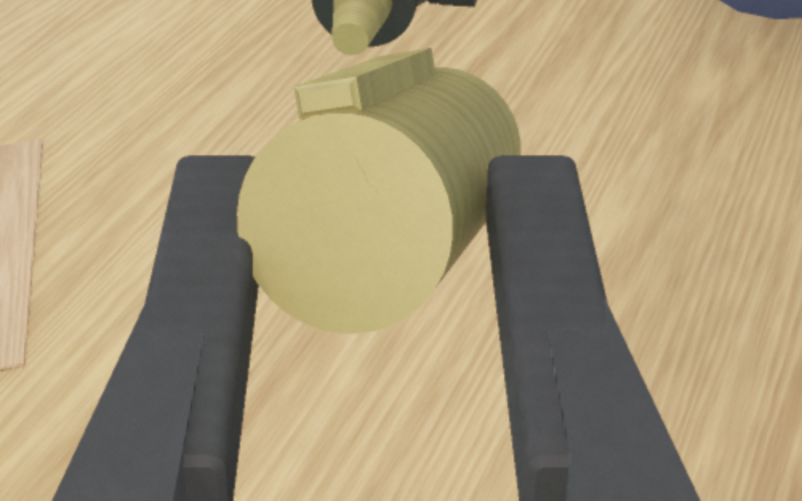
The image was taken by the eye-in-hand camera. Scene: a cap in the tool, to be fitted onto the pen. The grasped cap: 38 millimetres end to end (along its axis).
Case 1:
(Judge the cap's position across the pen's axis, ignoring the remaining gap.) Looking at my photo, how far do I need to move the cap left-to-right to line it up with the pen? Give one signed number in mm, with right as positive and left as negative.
-12 mm

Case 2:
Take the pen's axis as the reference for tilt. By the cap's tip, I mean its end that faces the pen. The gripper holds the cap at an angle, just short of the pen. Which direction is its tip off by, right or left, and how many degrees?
Right, 11 degrees

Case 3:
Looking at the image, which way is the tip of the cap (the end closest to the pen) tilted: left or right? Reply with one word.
right

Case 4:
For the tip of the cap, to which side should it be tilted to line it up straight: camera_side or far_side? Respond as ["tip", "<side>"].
["tip", "camera_side"]
